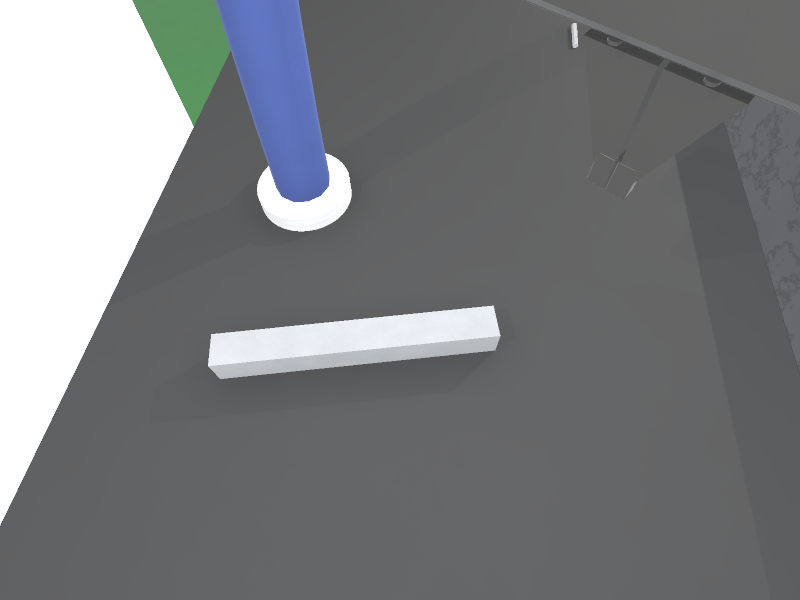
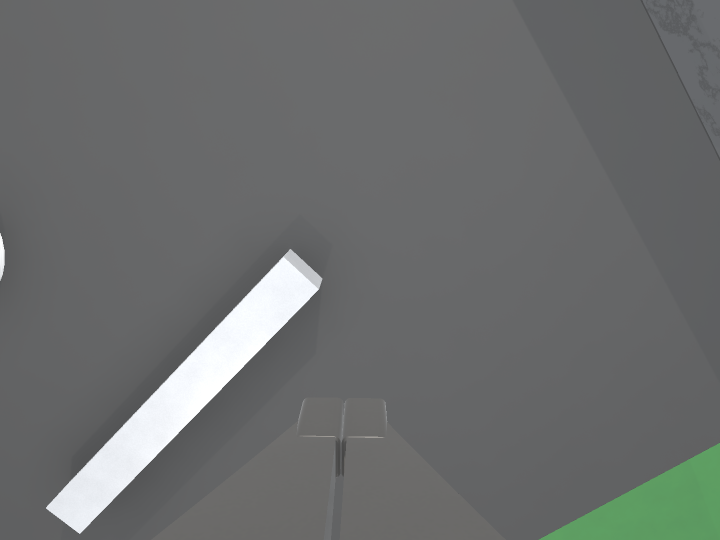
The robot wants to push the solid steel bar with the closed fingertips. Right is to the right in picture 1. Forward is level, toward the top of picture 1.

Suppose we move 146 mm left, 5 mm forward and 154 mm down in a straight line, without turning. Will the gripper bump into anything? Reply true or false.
false
